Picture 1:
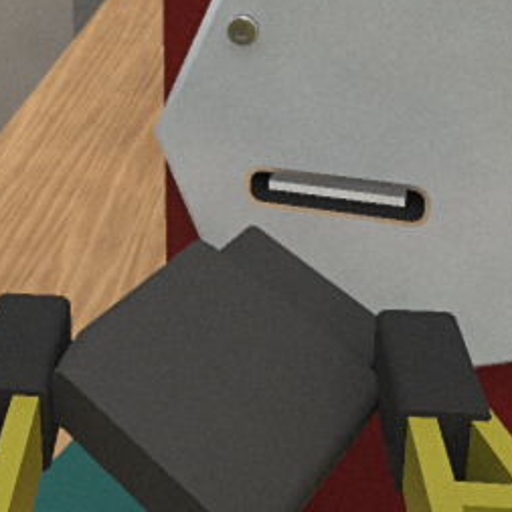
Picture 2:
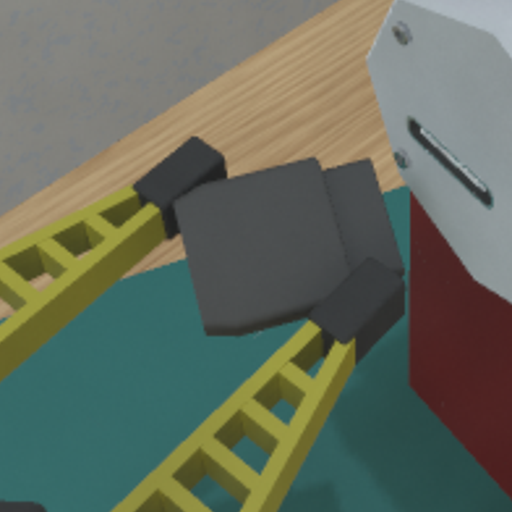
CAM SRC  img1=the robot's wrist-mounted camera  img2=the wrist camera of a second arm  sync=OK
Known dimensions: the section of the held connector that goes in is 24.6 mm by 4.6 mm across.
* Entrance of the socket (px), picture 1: (335, 195)
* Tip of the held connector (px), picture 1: (318, 286)
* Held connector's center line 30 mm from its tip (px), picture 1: (189, 416)
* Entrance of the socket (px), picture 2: (448, 161)
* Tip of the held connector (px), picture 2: (387, 216)
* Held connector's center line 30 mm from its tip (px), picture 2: (238, 255)
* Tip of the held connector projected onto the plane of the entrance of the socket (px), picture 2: (447, 178)
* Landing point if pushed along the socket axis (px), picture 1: (332, 227)
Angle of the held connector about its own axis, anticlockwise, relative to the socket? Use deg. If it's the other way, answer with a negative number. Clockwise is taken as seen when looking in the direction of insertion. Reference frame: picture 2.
-20
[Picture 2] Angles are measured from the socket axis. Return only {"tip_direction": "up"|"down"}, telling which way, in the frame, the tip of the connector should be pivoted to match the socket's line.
{"tip_direction": "up"}
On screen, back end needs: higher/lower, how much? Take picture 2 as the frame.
Lower, 17°
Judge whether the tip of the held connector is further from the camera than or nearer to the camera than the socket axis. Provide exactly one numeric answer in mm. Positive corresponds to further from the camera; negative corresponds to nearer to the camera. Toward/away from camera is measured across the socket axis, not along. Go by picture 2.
4.7
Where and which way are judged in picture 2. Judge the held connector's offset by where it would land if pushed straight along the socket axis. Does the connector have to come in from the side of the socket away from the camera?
Yes
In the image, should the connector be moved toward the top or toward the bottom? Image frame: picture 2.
Top
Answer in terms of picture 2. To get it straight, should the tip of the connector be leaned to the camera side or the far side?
Lean it 13° to the far side.
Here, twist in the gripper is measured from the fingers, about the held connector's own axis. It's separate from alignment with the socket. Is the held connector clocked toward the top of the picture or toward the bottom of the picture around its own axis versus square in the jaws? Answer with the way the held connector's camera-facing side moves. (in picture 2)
Down
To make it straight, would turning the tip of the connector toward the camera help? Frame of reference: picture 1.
No
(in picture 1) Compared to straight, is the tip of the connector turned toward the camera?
Yes
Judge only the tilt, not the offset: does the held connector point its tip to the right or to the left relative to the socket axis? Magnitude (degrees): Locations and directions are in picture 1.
Right, 21 degrees
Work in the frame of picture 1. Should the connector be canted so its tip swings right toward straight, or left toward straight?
Left
